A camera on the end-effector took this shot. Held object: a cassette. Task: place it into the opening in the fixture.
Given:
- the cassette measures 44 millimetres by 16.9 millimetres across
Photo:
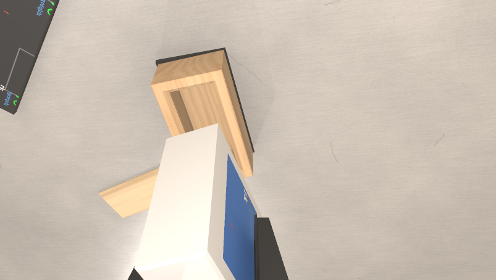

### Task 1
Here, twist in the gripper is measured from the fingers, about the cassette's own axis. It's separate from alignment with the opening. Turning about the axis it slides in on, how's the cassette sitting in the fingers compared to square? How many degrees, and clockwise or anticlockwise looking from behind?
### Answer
20 degrees anticlockwise

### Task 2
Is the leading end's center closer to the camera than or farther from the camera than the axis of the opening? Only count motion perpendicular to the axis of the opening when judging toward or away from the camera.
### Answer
Closer

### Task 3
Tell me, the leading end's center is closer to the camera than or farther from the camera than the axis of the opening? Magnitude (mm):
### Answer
Closer, 14.7 mm

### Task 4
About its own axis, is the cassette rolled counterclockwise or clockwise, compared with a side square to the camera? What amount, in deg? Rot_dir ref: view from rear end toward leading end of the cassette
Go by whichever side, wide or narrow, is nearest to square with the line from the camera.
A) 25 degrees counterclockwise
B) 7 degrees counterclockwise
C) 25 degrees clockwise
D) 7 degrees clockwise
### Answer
A

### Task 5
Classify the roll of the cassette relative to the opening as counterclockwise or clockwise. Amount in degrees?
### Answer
Counterclockwise, 6 degrees

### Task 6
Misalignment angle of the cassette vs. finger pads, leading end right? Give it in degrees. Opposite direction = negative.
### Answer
0

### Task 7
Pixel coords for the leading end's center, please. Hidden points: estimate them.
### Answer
(219, 181)

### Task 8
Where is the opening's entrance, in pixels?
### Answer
(205, 134)

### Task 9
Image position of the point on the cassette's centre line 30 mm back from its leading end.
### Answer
(214, 254)

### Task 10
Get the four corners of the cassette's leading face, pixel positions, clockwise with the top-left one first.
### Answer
(170, 138), (216, 124), (261, 218), (220, 228)

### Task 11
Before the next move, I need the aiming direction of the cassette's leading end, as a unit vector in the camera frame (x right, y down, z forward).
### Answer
[0.00, -0.57, 0.82]

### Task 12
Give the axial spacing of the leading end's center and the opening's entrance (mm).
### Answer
46.1 mm

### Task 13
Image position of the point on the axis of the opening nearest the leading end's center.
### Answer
(196, 210)

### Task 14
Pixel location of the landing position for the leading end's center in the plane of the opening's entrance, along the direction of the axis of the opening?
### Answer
(224, 107)
